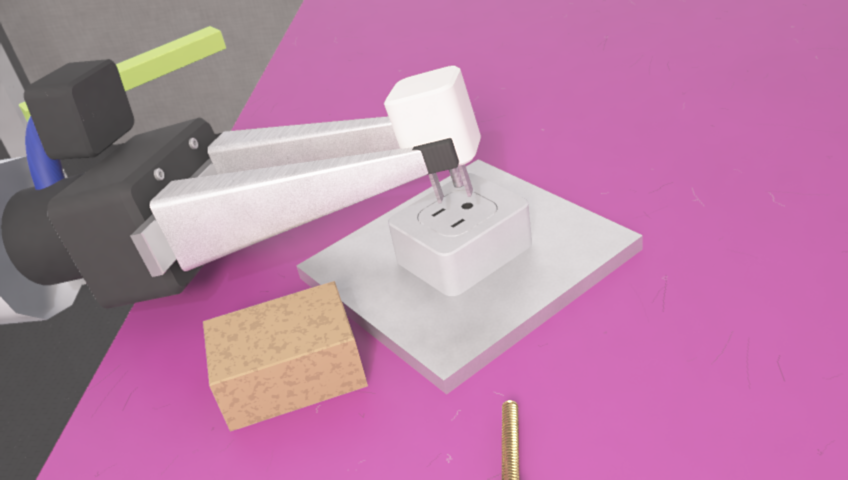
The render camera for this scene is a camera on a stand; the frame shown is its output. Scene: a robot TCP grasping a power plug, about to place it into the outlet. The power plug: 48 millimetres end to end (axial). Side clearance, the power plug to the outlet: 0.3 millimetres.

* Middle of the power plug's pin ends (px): [457, 191]
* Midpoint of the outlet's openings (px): [457, 212]
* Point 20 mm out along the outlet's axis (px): [450, 172]
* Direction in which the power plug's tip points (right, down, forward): [0.31, 0.85, 0.42]
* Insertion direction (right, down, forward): [0.16, 0.80, 0.59]
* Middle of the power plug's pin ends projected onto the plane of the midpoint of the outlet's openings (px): [461, 215]
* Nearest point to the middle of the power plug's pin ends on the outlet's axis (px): [453, 188]

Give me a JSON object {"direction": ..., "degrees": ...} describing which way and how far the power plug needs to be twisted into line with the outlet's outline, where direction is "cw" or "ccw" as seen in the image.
{"direction": "cw", "degrees": 43}

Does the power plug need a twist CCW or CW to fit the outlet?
It needs a 43° twist CW.

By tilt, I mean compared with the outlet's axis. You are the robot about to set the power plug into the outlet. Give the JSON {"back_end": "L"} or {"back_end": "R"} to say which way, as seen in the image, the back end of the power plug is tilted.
{"back_end": "L"}

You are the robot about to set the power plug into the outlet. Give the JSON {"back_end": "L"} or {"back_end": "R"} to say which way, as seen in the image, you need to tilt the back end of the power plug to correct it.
{"back_end": "R"}

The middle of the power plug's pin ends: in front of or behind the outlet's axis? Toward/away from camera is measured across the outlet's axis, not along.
In front

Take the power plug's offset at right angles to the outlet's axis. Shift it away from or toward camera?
Away

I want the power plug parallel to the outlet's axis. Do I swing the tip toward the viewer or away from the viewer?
Away

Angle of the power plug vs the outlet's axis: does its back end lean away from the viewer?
Yes
